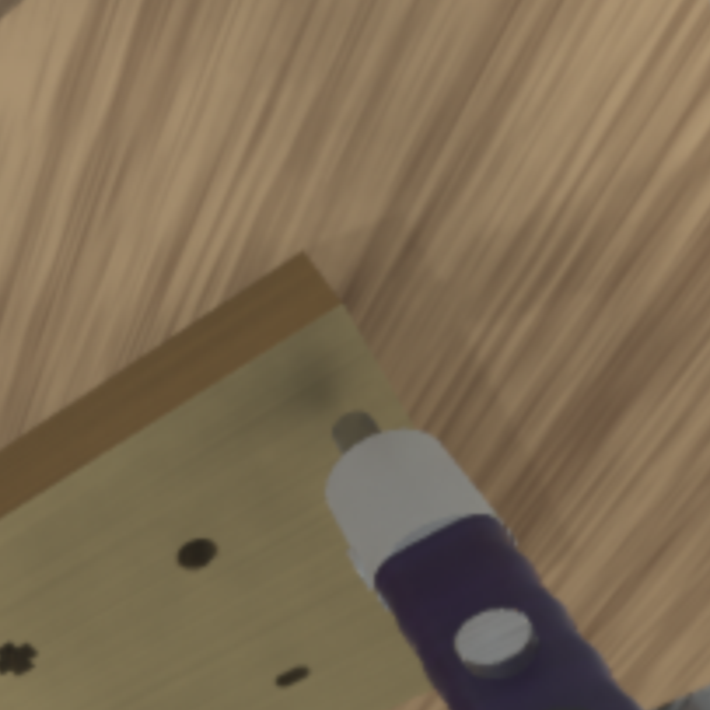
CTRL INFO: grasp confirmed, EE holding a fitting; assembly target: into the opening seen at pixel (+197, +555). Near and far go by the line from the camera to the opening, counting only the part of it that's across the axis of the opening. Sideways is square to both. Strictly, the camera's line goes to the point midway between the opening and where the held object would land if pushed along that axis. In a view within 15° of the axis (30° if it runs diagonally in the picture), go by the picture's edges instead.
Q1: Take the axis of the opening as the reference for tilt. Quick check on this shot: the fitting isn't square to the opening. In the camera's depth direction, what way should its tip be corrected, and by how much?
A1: Toward the camera, 2°
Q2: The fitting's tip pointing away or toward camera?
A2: away
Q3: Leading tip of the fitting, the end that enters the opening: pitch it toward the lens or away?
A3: Toward the lens
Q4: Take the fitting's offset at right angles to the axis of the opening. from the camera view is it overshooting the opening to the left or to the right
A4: to the right
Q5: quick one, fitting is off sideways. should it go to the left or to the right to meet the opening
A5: to the left
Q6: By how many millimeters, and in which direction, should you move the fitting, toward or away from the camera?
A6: 8.9 mm away from the camera
